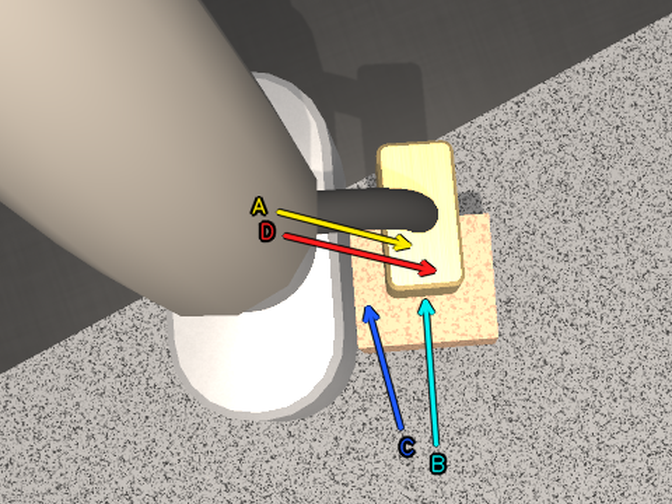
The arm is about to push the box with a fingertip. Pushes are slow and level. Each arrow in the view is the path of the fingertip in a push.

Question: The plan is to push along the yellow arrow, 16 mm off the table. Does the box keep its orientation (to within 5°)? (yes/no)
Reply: no
